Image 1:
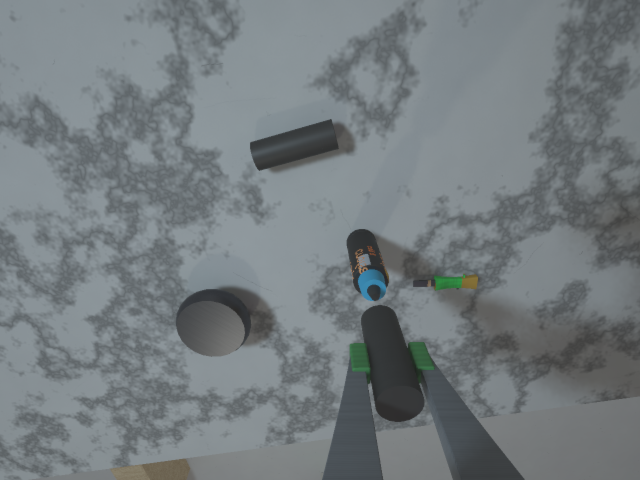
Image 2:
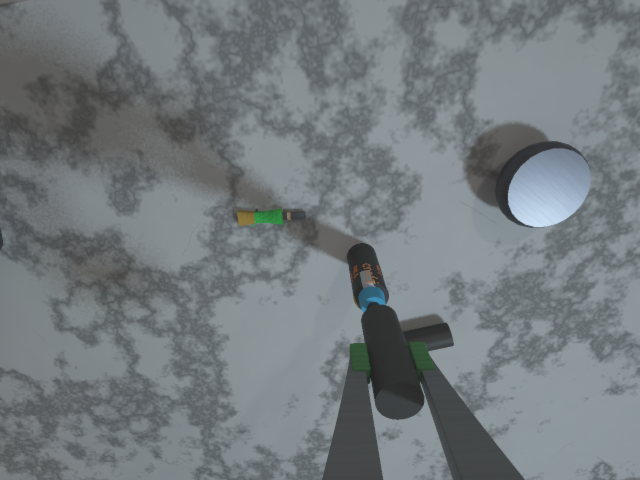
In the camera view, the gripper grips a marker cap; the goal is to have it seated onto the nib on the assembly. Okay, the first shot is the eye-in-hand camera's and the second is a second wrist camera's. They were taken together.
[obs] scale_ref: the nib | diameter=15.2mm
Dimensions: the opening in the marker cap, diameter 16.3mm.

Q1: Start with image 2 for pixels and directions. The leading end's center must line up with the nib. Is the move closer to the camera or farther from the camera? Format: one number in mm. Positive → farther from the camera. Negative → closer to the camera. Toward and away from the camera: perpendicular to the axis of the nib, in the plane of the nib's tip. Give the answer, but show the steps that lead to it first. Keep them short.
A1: Image 2: leading end at (379, 319), nib at (375, 314)
Image 1: leading end at (378, 320), nib at (375, 297)
Let g be the gap along the axis, d the offset away from image 2's camera, and s the offset to the right in image 2
s ≈ 1.2 mm
In image 2 it looks 2.8 mm out along the axis: 0.58 g + 0.81 d = 2.8
In image 1 it looks 11.4 mm out along the axis: 0.54 g - 0.84 d - 0.01 s = 11.4
Solving: g = 12.5 mm, d = -5.5 mm
Answer: 5.5
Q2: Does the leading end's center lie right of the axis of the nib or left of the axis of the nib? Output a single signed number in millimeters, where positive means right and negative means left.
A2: 1.2
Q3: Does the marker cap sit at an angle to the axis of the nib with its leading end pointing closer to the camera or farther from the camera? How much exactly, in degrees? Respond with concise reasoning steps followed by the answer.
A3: If it were straight, the marker cap would be seen about 36° from end-on
It's seen about 36° from end-on
Its rear end leans 36 - 36 = 0°
Answer: 0°
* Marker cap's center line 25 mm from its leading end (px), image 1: (387, 354)
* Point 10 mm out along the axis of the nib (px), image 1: (378, 307)
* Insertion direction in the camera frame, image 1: [0.00, -0.39, 0.92]
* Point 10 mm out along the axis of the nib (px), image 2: (378, 325)
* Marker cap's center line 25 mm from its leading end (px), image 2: (387, 352)
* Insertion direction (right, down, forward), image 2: [0.00, -0.39, 0.92]
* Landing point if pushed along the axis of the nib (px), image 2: (375, 305)
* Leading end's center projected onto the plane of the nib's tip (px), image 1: (375, 306)
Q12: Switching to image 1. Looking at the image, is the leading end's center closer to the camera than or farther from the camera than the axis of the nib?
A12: Farther
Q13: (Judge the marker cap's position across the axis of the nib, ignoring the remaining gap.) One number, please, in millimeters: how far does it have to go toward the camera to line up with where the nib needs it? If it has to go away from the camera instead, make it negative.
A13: +5.5 mm
